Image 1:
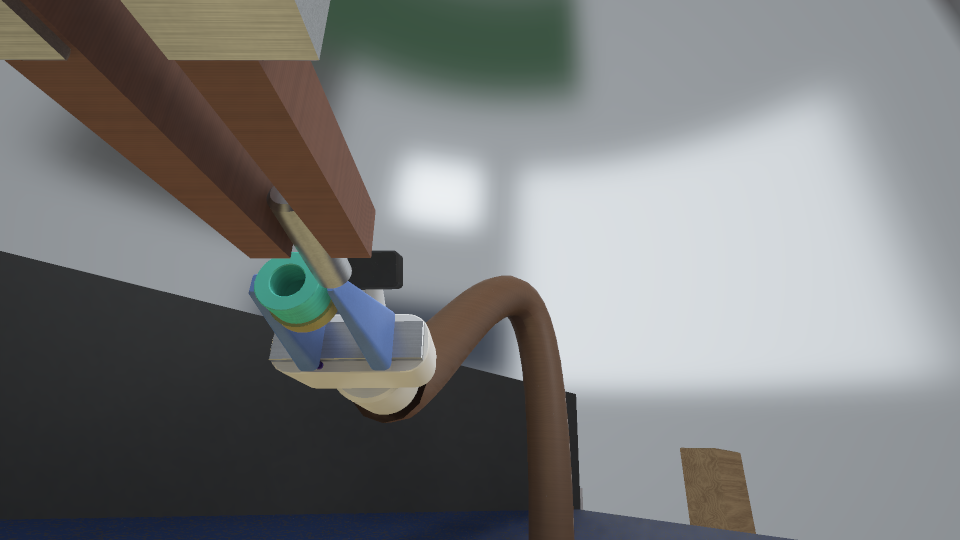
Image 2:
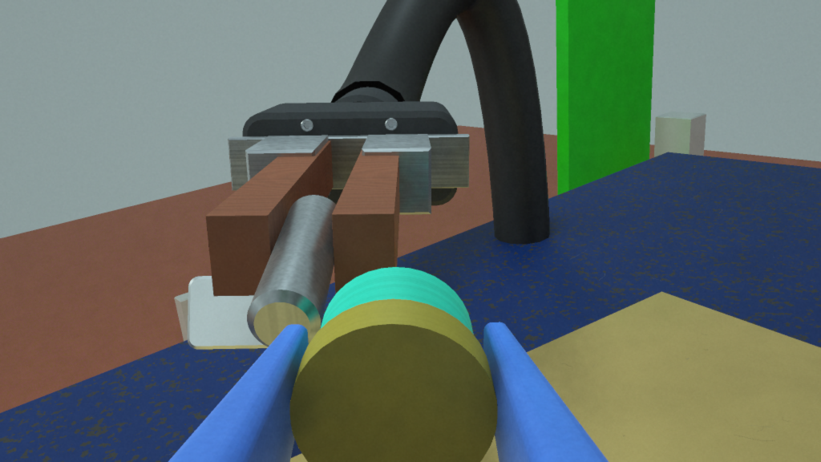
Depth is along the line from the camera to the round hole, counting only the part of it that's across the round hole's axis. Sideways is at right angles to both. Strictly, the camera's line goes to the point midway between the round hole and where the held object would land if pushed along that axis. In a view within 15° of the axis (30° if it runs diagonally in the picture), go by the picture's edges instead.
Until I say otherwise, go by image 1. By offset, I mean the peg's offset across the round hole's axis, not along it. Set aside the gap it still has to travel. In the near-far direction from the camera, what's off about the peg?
It's too near the camera.

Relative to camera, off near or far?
Near

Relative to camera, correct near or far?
Far

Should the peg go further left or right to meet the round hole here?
left

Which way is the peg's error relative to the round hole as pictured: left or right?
Right

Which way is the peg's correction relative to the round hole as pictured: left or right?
Left

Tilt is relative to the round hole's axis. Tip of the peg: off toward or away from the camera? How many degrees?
Toward, 5°

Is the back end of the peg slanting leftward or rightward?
It slants rightward.

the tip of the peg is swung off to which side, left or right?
left
